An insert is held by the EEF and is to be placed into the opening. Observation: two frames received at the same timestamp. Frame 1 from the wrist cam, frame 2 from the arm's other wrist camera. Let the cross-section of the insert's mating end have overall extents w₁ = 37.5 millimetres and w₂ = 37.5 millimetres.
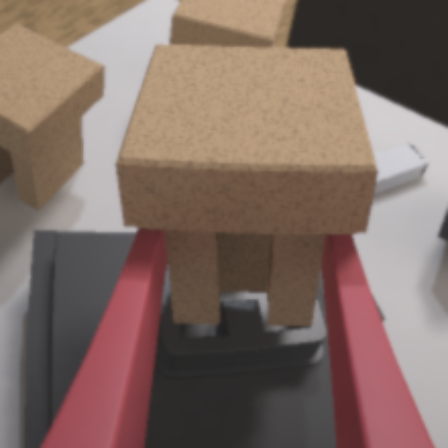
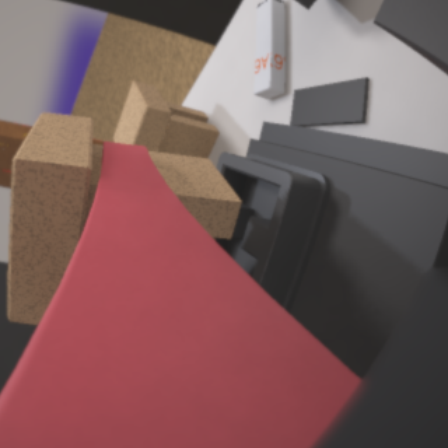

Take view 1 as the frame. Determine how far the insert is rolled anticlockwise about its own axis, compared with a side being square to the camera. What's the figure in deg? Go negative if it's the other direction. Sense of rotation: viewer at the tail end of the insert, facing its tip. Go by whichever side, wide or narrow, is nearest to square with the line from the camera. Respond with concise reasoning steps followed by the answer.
Across its tip, its midline runs from (180, 272) to (307, 276)
Square to the camera, that would run from (180, 272) to (307, 276)
So it's rolled about 0°
Answer: 0

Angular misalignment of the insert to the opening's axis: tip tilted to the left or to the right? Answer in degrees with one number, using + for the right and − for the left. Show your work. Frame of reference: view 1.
Tip at (244, 275)
50 mm back along its center line: (247, 141)
If it were straight, that would be at (275, 164)
The difference has a component of 32.7 px to the left
At about 4.17 px/mm, that's 32.7 / 4.17 = 7.8 mm
Its tail end leans asin(7.8 / 50) = 9° that way, so its tip points to the right
Answer: 9

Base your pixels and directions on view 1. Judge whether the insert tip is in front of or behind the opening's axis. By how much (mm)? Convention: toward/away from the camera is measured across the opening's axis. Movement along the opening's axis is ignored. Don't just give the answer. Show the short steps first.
View 1: tip at (244, 275), opening at (235, 279)
View 2: tip at (210, 228), opening at (233, 225)
Let g be the gap along the axis, d the offset away from view 1's camera, and s the offset to the right in view 1
s ≈ 2.1 mm
In view 1 it looks 1.9 mm out along the axis: 0.54 g + 0.84 d - 0.01 s = 1.9
In view 2 it looks 7.9 mm out along the axis: 0.83 g + 0.45 d - 0.32 s = 7.9
Solving: g = 13.9 mm, d = -6.7 mm
Answer: In front, 6.7 mm

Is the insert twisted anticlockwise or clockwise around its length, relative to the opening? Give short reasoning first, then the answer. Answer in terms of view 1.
Across its tip, its midline runs from (180, 272) to (307, 276)
Matched to the opening, that would run from (180, 282) to (305, 267)
So it's rolled about 12° clockwise
Answer: Clockwise

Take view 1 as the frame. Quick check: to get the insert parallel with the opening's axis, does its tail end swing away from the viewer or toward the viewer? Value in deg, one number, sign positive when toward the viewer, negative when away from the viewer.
7

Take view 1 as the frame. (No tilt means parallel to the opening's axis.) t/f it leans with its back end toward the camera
false

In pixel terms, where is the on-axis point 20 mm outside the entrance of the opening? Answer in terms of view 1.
(245, 245)

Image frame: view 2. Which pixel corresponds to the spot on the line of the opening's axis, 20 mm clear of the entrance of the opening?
(187, 218)

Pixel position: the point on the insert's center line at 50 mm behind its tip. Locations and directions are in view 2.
(63, 212)

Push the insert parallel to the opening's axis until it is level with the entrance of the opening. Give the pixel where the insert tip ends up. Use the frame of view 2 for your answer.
(242, 233)

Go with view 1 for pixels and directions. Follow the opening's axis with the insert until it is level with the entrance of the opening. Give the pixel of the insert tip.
(237, 298)

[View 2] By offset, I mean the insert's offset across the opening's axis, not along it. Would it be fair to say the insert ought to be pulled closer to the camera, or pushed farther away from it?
pushed

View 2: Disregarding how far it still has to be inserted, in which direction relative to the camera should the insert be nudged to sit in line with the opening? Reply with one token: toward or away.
away
